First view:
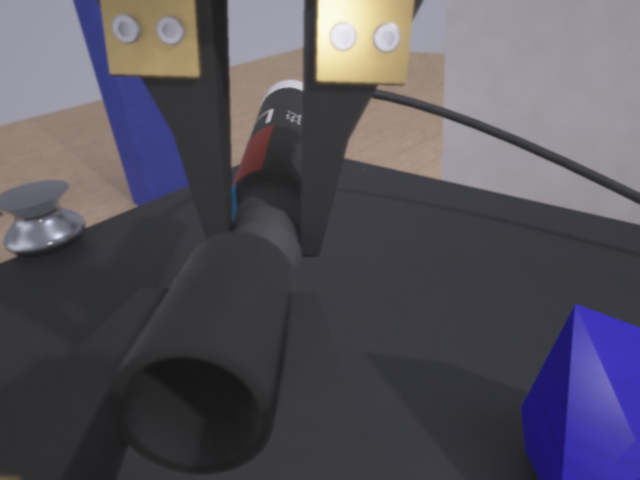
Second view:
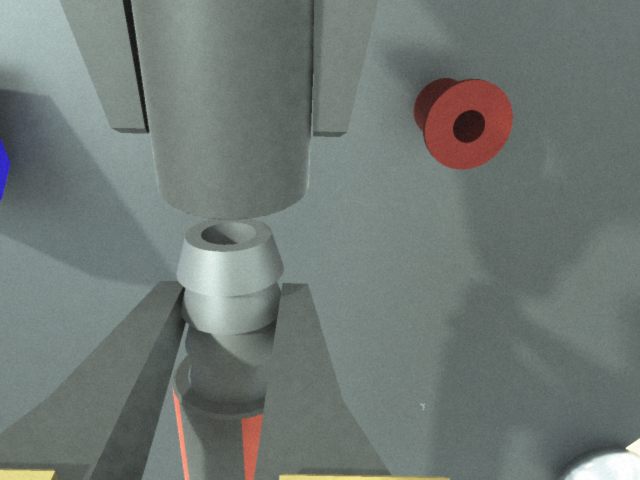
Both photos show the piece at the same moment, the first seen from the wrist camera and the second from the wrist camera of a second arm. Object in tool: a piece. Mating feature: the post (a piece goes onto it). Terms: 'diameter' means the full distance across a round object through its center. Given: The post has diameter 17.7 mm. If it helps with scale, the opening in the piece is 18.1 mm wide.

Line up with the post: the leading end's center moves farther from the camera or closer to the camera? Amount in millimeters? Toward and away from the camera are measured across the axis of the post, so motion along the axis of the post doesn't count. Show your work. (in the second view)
The second view: leading end at (235, 183), post at (228, 233)
The first view: leading end at (240, 281), post at (259, 272)
Let g be the gap along the axis, d the offset away from the second view's camera, and s the offset to the right in the second view
s ≈ 1.4 mm
In the second view it looks 7.2 mm out along the axis: 0.92 g + 0.4 d = 7.2
In the first view it looks 2.5 mm out along the axis: 0.59 g + 0.75 d + 0.3 s = 2.5
Solving: g = 10.1 mm, d = -5.1 mm
So: 5.1 mm farther
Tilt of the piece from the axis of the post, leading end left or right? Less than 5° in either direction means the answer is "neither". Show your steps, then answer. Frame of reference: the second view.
Leading end at (235, 183)
20 mm back along its center line: (227, 37)
If it were straight, that would be at (226, 35)
The difference has a component of 0.9 px right
At about 8.03 px/mm, that's 0.9 / 8.03 = 0.1 mm
Its tail end leans asin(0.1 / 20) = 0° that way
So: neither
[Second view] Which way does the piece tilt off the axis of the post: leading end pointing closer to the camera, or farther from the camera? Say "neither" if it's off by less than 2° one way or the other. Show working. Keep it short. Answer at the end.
If it were straight, the piece would be seen about 72° from end-on
It's seen about 64° from end-on
Its tail end leans 72 - 64 = 8° closer to the camera, so its leading end points farther from the camera
So: farther
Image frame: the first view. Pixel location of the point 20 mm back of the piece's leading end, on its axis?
(217, 342)
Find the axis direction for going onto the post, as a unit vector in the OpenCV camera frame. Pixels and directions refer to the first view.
[0.01, -0.53, 0.85]
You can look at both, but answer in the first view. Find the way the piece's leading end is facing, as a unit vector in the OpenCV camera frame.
[0.04, -0.40, 0.91]
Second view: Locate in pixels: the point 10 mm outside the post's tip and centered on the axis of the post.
(224, 173)
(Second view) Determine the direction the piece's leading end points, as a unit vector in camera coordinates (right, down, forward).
[-0.05, 0.84, 0.54]
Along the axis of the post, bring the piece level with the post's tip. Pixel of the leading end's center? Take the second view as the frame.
(238, 246)
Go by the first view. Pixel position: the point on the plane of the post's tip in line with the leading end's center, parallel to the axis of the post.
(247, 253)
